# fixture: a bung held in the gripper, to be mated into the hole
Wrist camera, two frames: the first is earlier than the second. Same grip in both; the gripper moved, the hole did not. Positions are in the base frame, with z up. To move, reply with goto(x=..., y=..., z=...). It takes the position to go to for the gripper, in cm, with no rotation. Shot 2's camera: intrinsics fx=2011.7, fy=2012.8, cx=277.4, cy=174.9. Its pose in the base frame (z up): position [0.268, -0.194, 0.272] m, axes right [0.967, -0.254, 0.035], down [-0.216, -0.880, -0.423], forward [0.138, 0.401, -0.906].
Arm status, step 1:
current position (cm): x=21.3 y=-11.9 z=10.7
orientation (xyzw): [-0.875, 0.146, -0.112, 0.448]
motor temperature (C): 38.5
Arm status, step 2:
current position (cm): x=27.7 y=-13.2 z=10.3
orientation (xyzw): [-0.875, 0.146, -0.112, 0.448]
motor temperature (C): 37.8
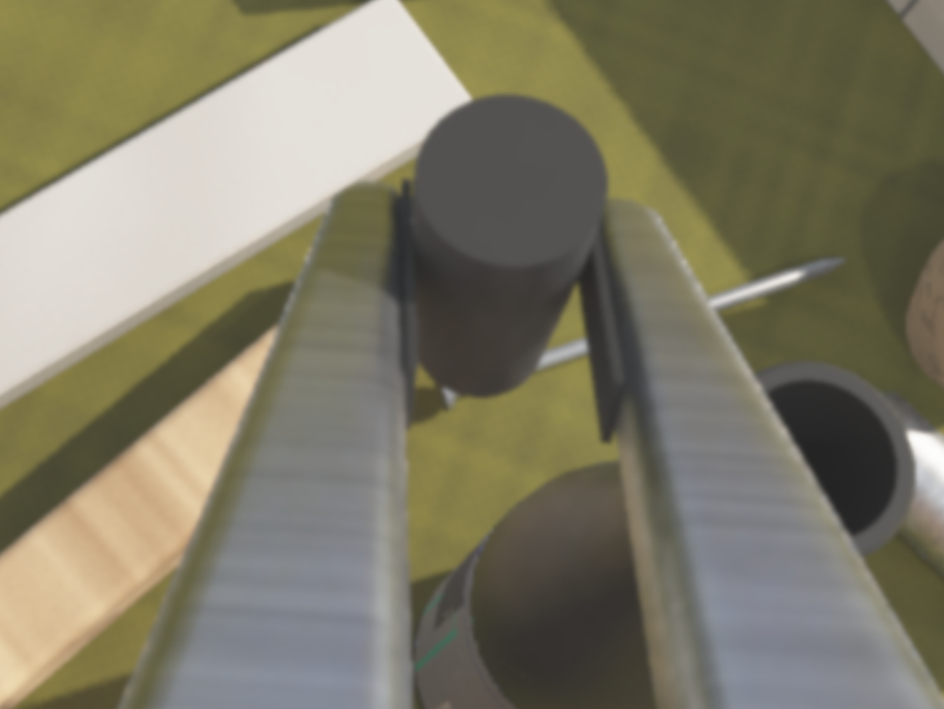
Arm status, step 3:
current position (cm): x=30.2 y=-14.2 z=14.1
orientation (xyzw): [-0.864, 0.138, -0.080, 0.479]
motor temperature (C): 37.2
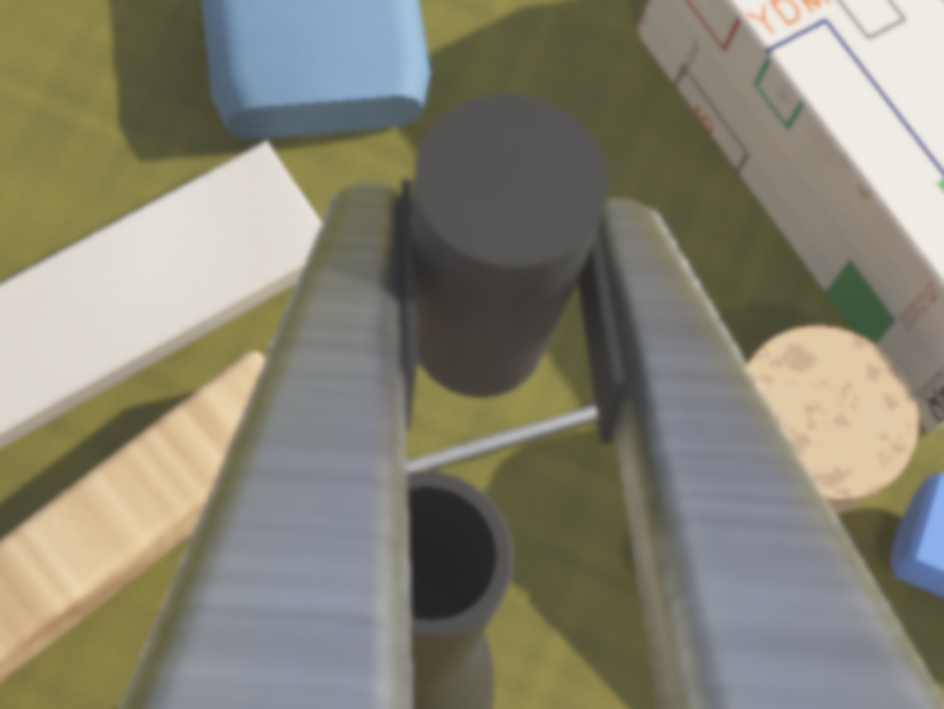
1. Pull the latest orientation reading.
[-0.864, 0.138, -0.080, 0.479]
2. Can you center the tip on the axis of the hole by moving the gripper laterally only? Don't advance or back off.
goto(x=30.1, y=-14.8, z=14.1)
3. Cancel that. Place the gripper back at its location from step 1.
goto(x=21.3, y=-11.9, z=10.7)
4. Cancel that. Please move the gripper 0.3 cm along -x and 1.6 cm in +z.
goto(x=29.9, y=-14.2, z=15.7)
